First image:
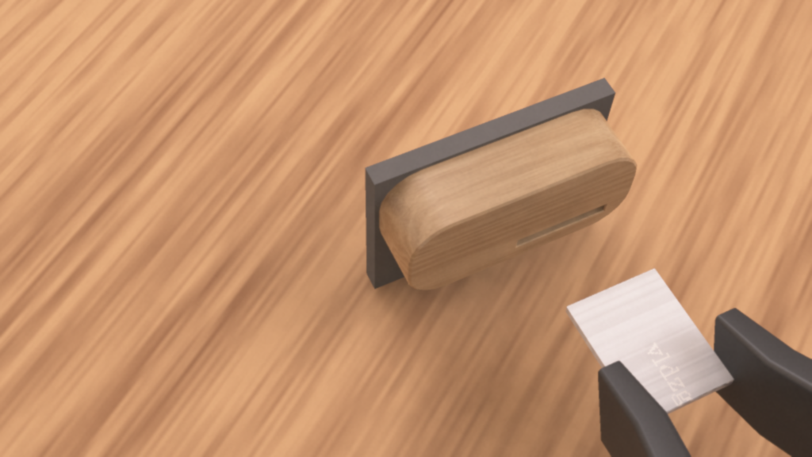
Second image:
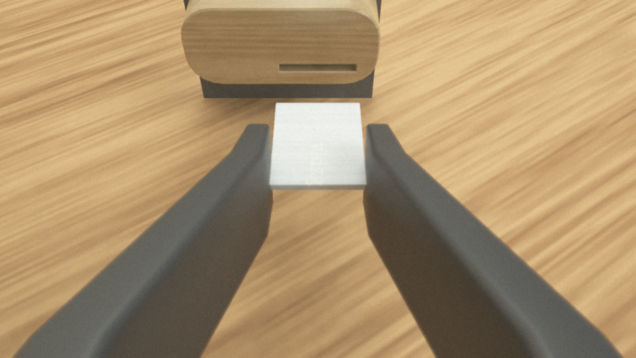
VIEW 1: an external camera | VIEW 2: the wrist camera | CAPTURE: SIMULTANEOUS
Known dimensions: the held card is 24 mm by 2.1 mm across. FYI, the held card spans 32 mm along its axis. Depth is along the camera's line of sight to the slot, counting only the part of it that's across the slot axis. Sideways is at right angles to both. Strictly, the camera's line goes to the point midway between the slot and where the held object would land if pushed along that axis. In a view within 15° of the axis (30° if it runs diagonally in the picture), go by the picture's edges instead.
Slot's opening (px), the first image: (561, 225)
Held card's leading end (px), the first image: (610, 289)
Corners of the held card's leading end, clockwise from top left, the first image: (566, 306), (654, 268), (652, 272), (565, 310)
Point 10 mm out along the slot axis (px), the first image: (582, 257)
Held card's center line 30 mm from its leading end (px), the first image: (682, 395)
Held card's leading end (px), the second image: (317, 105)
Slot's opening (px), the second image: (317, 68)
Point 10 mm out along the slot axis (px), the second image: (317, 88)
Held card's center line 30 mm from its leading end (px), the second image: (318, 181)
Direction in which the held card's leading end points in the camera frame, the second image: [0.00, -0.73, 0.68]
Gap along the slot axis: 21 mm
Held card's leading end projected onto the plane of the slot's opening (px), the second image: (317, 59)
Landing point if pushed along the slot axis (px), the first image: (563, 218)
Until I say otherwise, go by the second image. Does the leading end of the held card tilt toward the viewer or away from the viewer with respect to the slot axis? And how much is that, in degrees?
Away, 2.2°
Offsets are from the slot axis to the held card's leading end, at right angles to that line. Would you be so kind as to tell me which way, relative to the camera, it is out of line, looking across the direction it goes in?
Toward the camera
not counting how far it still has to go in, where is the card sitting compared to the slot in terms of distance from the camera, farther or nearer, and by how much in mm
nearer, 3 mm
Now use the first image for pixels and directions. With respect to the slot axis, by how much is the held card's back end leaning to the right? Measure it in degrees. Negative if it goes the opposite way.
1.0
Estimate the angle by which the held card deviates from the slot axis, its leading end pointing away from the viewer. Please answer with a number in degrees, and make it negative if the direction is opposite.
2.0
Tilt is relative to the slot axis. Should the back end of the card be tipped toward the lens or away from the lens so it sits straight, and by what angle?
Away from the lens, 2.0°
